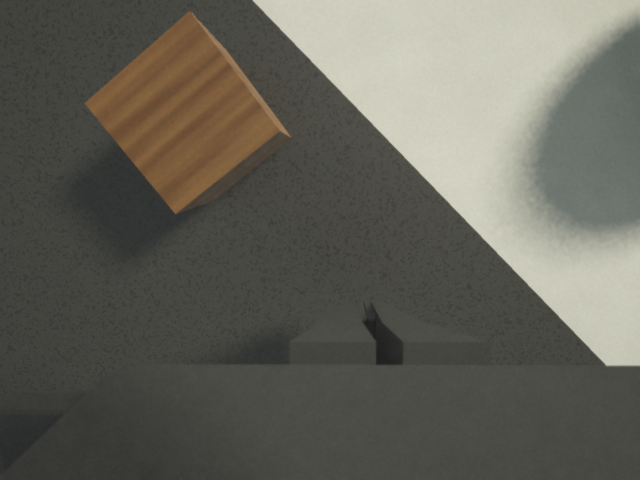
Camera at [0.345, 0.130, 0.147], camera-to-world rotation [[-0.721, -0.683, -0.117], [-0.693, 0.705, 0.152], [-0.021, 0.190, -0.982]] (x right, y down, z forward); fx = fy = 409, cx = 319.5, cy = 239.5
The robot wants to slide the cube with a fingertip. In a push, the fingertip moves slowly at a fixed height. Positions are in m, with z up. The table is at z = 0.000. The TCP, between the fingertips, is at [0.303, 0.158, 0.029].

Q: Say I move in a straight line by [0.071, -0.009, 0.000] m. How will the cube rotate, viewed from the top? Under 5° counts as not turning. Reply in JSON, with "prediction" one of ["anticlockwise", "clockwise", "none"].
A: {"prediction": "none"}

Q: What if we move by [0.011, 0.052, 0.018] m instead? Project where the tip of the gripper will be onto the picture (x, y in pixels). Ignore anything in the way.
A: [205, 453]
